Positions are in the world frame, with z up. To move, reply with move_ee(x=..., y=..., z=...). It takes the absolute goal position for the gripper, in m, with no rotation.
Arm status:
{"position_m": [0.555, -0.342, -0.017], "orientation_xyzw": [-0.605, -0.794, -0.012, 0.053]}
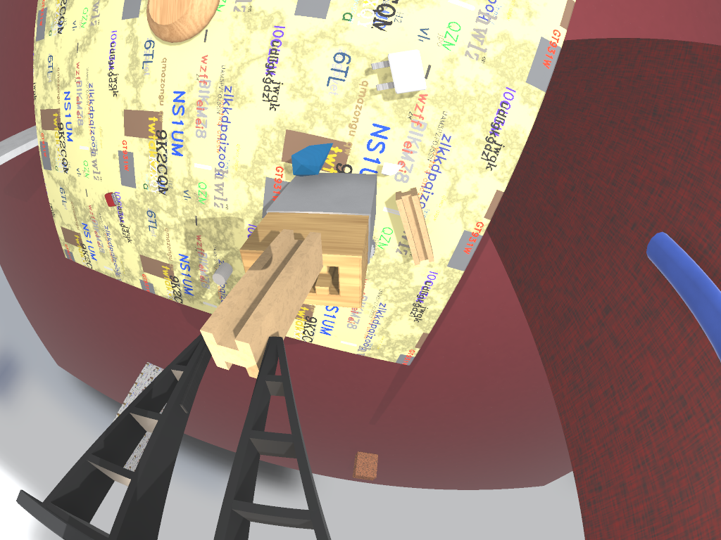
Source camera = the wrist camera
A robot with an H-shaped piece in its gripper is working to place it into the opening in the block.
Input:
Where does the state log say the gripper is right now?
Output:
[0.555, -0.342, -0.017]
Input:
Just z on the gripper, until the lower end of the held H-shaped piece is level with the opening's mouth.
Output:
move_ee(x=0.555, y=-0.342, z=-0.028)
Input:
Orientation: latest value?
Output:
[-0.605, -0.794, -0.012, 0.053]
